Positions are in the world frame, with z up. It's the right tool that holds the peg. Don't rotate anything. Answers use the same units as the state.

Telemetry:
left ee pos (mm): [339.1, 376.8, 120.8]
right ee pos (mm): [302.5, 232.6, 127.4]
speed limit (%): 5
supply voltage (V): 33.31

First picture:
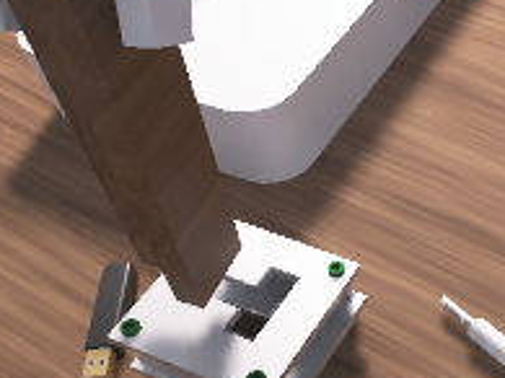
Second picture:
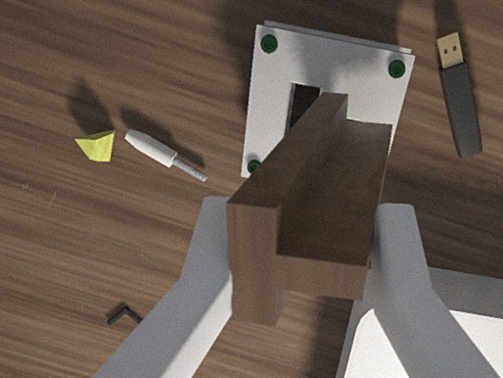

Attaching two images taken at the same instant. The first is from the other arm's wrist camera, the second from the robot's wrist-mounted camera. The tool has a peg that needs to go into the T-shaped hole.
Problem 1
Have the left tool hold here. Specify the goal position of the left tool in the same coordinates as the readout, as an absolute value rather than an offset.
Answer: [339.1, 376.8, 120.8]
